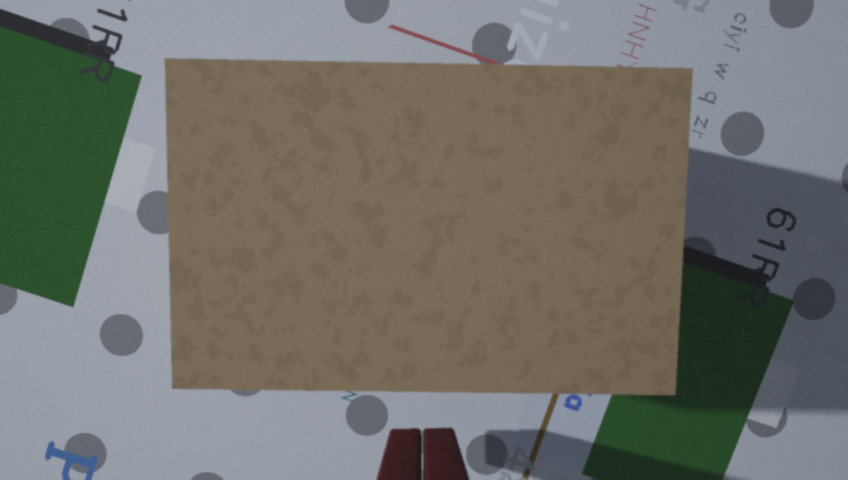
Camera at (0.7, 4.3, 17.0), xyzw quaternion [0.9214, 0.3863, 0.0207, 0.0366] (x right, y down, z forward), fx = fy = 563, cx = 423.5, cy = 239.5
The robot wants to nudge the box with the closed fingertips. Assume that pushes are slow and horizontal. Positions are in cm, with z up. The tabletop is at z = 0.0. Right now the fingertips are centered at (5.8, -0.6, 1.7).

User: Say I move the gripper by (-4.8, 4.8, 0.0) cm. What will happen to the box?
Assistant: It slides along with almost no turn.

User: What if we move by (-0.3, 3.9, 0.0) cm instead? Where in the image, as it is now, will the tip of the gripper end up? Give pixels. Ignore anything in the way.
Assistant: (515, 343)
